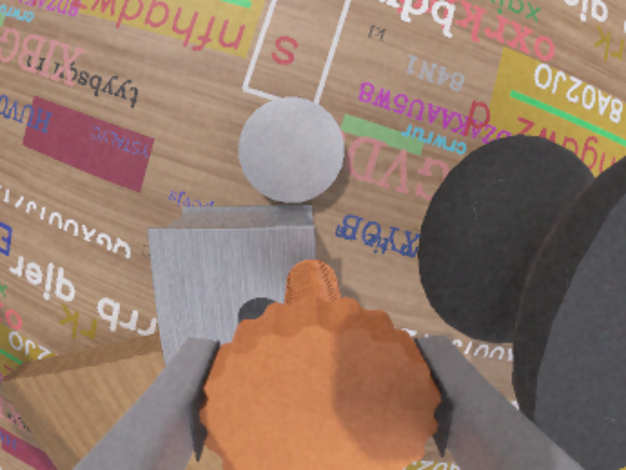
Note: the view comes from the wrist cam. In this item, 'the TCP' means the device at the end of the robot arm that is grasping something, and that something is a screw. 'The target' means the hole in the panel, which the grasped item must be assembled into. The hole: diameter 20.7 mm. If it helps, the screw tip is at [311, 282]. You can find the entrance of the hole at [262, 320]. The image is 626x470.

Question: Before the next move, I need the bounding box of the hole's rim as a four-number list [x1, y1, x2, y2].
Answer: [237, 297, 288, 342]
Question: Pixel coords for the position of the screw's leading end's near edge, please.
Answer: [313, 260]
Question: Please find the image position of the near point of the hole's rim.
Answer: [264, 297]
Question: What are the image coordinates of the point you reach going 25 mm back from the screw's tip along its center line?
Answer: [313, 307]
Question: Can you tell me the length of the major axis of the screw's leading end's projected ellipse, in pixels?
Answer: 47
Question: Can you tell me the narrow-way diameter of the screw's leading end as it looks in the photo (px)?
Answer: 43
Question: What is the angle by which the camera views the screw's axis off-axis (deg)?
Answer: 20.0
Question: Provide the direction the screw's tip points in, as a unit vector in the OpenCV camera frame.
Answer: [0.00, 0.00, 1.00]
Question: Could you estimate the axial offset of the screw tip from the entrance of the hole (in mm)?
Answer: 0.2
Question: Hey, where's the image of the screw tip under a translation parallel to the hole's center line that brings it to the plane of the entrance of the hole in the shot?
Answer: [311, 281]
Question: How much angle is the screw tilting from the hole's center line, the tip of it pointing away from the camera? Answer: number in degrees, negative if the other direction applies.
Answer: 0.0
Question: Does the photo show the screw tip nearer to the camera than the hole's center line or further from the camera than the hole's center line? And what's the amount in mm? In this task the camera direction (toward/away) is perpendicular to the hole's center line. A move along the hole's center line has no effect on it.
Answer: 19.0 mm nearer
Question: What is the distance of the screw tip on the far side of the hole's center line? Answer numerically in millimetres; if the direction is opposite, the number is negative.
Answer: -19.0
